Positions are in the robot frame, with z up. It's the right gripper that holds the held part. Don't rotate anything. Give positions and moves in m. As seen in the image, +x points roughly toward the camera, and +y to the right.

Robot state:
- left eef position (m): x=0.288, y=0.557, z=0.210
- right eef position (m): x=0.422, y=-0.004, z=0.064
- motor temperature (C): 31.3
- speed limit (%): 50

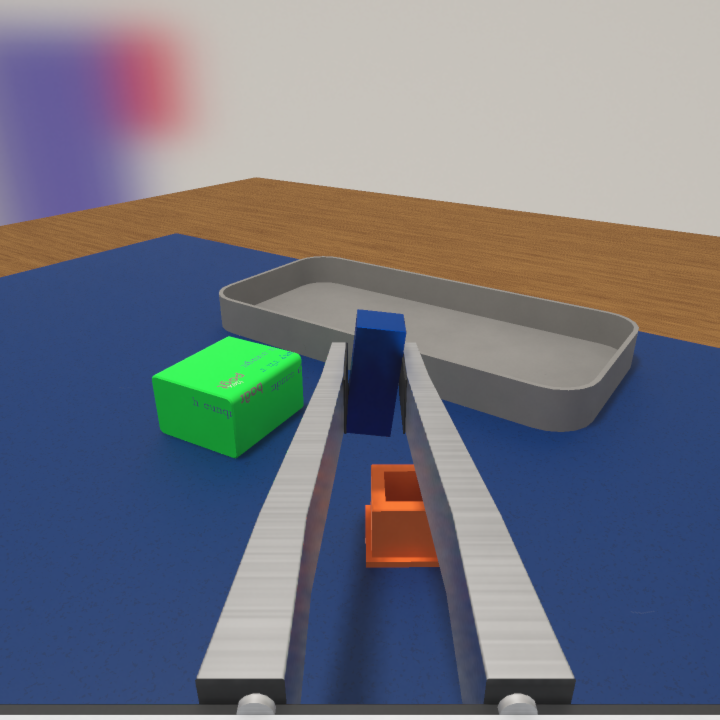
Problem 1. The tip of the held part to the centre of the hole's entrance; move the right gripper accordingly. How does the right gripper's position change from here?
x=0.004, y=0.014, z=-0.023

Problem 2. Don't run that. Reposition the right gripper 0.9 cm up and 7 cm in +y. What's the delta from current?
x=0.000, y=0.070, z=0.009

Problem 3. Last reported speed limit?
50%
